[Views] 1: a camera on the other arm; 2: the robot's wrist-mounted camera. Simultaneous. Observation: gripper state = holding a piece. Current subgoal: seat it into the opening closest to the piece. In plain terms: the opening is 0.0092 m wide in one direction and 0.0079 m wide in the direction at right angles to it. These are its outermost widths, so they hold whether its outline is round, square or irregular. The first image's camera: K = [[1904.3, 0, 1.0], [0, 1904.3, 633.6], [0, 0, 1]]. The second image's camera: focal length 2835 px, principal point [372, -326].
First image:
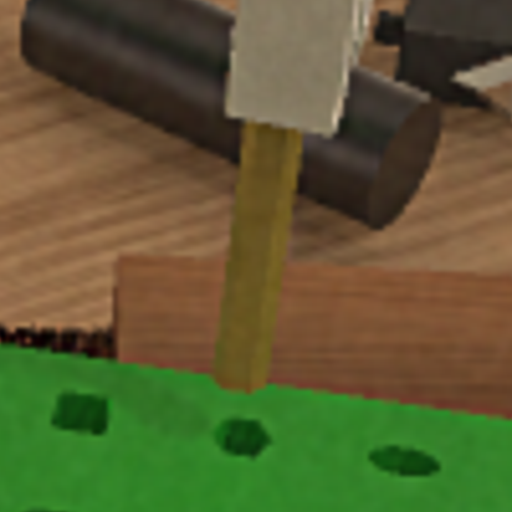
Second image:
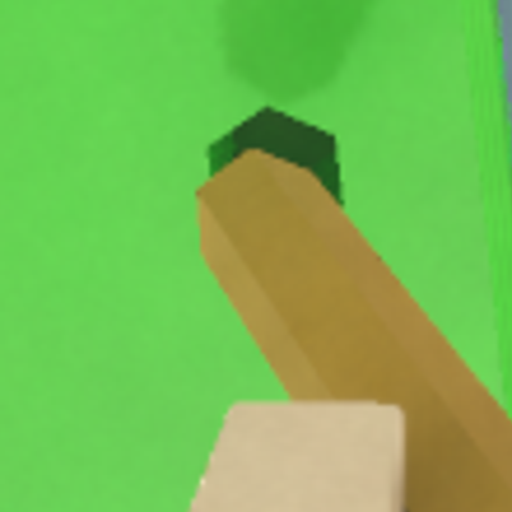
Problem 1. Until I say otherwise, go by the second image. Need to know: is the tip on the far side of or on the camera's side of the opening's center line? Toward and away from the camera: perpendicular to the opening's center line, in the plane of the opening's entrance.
camera's side
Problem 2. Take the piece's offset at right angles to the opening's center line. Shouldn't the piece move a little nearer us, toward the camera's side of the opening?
No
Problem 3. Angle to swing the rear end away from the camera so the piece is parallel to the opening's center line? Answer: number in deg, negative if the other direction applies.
+6.8
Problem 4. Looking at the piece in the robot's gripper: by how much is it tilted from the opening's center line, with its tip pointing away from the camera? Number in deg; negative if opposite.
+6.8
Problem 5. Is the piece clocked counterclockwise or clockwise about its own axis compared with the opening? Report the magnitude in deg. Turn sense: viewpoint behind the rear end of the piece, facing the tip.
clockwise, 2.5°
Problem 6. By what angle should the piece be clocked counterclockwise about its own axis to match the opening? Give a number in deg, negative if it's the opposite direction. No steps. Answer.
+2.5
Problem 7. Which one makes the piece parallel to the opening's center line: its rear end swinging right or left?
left
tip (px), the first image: [238, 382]
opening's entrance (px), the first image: [241, 436]
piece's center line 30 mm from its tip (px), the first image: [267, 176]
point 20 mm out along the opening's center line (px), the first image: [258, 330]
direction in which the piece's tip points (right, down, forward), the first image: [-0.06, 0.85, 0.52]
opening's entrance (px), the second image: [275, 176]
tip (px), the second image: [256, 213]
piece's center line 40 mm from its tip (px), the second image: [454, 492]
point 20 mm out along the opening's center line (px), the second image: [246, 307]
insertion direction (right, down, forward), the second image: [0.05, -0.18, 0.98]
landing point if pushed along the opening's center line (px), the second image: [271, 151]
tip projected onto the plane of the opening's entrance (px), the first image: [230, 435]
